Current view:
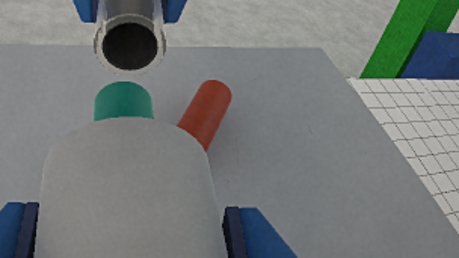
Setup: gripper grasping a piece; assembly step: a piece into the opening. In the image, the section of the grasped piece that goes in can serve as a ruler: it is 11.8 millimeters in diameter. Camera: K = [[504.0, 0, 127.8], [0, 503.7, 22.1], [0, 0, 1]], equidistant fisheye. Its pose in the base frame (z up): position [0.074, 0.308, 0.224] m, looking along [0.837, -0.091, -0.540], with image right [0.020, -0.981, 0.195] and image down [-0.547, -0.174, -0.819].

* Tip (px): [122, 102]
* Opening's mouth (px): [130, 47]
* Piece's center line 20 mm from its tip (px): [126, 176]
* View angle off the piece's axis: 41 degrees
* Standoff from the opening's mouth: 18.7 mm
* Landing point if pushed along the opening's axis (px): [123, 55]
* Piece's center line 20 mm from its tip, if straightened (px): [121, 170]
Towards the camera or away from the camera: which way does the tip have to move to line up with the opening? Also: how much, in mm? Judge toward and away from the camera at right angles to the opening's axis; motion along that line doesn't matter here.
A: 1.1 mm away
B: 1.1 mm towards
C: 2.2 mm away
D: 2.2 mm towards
D
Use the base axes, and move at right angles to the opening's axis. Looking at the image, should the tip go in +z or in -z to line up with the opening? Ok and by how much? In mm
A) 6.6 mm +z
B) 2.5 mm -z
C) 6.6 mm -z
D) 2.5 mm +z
D
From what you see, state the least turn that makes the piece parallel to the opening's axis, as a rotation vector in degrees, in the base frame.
[0, 3, -3]
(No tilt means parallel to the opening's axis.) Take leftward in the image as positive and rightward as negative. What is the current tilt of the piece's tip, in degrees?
2°
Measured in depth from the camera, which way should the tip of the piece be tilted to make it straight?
Away from the camera
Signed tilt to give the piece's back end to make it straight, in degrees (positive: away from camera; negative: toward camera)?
-4°
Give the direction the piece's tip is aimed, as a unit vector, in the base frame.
[1.00, 0.05, -0.04]
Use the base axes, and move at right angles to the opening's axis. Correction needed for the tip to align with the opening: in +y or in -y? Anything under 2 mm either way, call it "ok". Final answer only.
ok
